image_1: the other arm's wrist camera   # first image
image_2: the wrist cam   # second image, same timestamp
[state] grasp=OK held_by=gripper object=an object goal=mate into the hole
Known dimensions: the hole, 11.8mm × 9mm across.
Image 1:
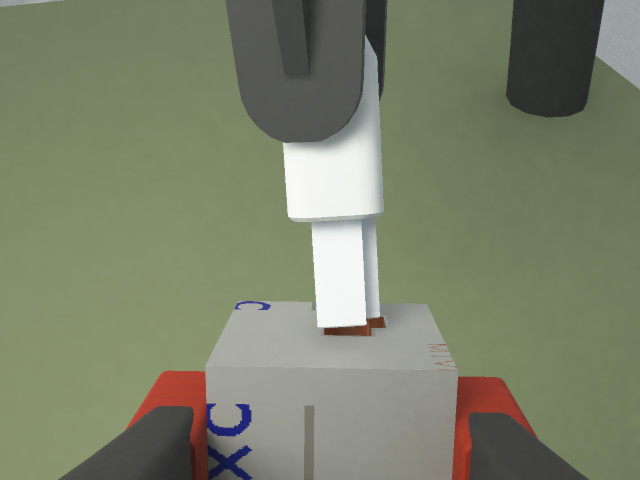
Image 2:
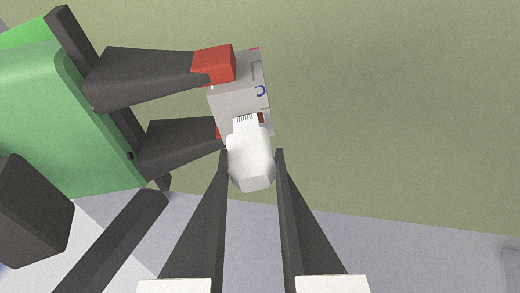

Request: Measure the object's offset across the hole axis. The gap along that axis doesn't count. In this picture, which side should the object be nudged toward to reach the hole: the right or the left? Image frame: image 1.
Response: It should be nudged toward the right.
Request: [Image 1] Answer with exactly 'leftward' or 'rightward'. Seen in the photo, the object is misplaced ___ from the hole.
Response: leftward
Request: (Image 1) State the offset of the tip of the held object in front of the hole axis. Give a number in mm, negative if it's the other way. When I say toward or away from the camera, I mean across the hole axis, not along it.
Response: 2.6
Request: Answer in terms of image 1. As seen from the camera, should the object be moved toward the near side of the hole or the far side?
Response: far
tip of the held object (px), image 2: x=246, y=121
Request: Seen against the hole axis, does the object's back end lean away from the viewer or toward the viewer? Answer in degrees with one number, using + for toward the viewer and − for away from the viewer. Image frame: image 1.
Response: -3
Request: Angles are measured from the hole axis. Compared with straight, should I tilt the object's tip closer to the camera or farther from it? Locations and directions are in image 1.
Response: Farther from the camera.
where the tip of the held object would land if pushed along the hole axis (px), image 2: x=245, y=118
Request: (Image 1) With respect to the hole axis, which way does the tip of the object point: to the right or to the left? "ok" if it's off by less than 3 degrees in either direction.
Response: right
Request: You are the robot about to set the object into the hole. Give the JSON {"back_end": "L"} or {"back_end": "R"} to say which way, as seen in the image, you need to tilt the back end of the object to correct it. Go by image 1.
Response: {"back_end": "R"}
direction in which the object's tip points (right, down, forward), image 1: [0.06, 0.99, 0.15]
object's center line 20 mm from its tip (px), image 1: x=332, y=177
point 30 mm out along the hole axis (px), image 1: x=351, y=116
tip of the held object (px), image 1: x=340, y=315
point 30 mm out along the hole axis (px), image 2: x=255, y=165
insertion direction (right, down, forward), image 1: [-0.01, 0.98, 0.20]
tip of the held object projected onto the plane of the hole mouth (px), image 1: x=340, y=327
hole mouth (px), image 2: x=251, y=119
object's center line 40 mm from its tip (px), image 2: x=254, y=181
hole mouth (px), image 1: x=347, y=321
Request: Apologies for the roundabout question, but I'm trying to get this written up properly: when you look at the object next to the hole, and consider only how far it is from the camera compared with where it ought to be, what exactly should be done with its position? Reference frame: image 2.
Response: Move it farther from the camera
